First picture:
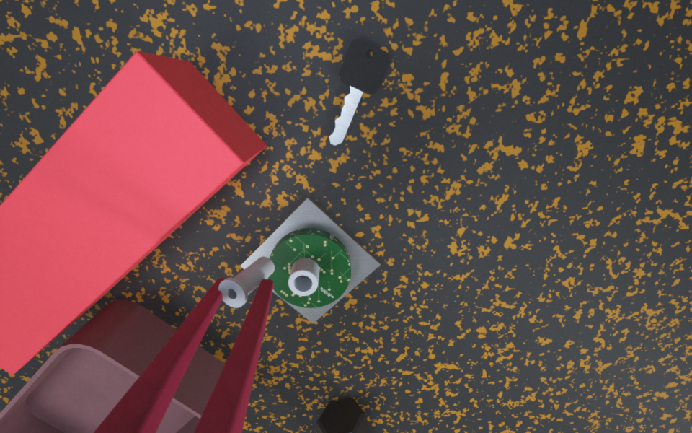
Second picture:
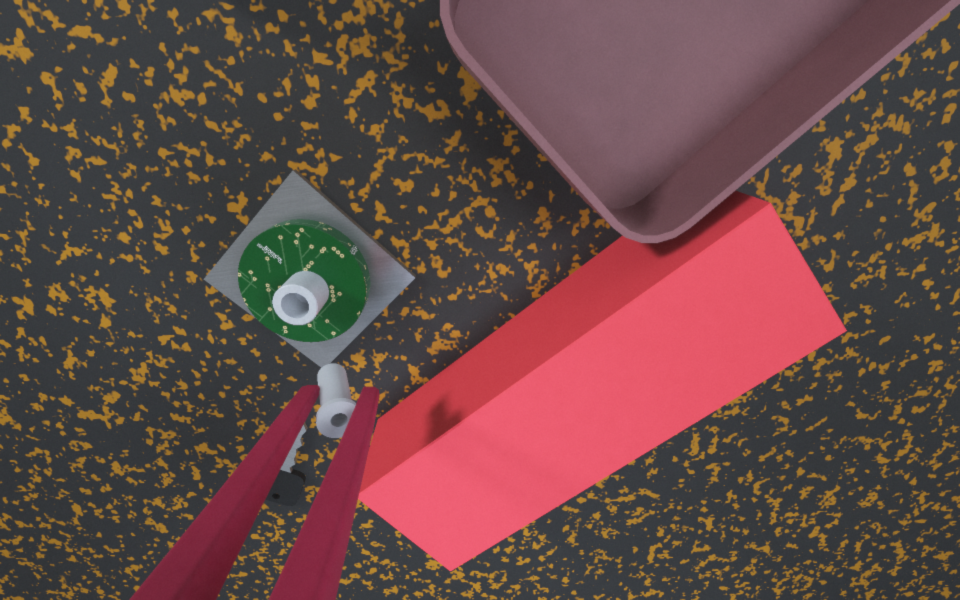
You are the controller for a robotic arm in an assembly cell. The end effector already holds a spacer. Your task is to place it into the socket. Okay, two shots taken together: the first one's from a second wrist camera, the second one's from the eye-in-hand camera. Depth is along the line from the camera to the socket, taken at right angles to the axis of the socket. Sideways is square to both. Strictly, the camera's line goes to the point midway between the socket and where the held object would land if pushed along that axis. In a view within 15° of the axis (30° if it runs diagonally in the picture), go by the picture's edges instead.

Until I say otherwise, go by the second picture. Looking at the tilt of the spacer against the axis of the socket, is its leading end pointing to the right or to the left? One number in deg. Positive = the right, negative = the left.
-16.3
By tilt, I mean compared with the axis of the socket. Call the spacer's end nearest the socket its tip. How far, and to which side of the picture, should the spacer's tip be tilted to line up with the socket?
16.3° to the right
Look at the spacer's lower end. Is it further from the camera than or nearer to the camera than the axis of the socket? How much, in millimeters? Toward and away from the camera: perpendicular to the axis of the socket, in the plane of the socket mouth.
further, 7.1 mm
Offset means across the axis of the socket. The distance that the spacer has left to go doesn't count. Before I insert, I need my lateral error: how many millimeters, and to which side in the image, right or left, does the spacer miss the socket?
24.6 mm, right
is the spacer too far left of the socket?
no
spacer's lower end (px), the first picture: (265, 265)
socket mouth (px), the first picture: (303, 283)
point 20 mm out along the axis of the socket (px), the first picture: (298, 304)
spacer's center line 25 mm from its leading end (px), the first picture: (234, 291)
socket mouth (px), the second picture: (294, 305)
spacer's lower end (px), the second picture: (331, 375)
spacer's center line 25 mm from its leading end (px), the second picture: (338, 416)
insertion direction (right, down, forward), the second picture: [-0.01, -0.39, 0.92]
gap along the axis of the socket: 16.4 mm
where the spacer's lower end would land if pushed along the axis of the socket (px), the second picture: (343, 352)
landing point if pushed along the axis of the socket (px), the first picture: (272, 251)
